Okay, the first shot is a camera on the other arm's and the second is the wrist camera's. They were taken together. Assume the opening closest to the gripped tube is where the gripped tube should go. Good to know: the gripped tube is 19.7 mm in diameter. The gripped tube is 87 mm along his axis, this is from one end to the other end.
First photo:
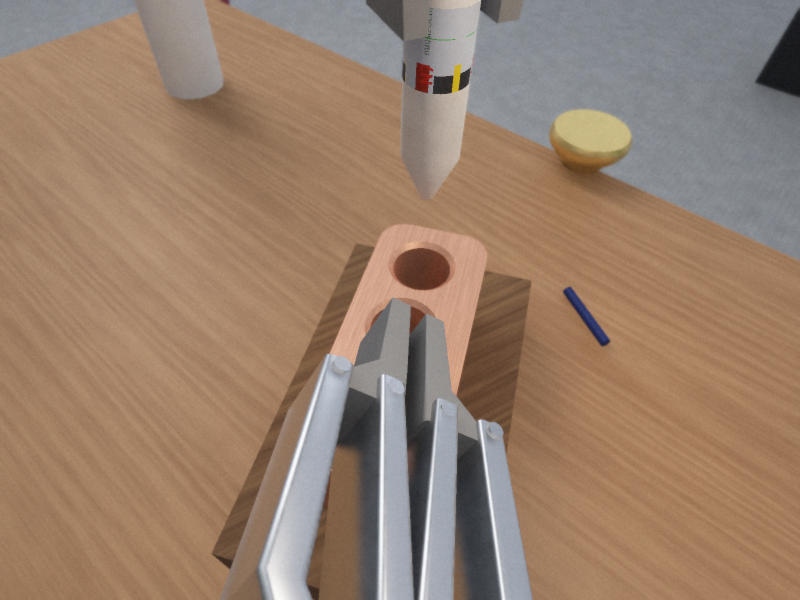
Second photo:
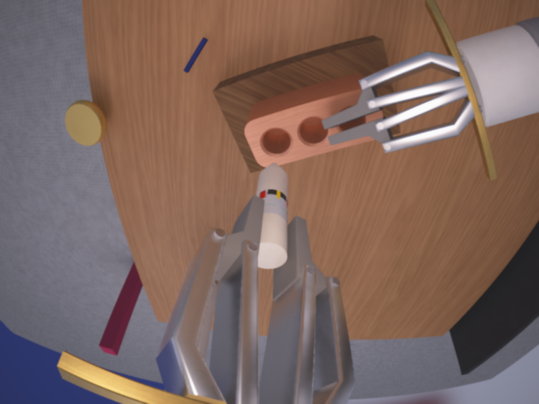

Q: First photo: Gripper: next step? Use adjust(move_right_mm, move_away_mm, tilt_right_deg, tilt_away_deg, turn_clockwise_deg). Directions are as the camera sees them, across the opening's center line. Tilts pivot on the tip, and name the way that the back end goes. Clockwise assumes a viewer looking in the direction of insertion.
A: adjust(0.5, -0.7, 0, 0, 0)
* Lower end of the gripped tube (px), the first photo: [426, 195]
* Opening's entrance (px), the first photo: [422, 265]
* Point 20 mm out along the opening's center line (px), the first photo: [425, 229]
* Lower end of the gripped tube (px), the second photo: [274, 165]
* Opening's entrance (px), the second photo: [276, 142]
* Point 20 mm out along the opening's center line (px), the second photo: [275, 154]
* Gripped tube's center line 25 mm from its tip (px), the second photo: [272, 185]
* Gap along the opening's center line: 36 mm
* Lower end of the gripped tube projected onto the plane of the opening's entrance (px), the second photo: [276, 143]
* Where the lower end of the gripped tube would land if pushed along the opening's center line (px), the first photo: [420, 263]
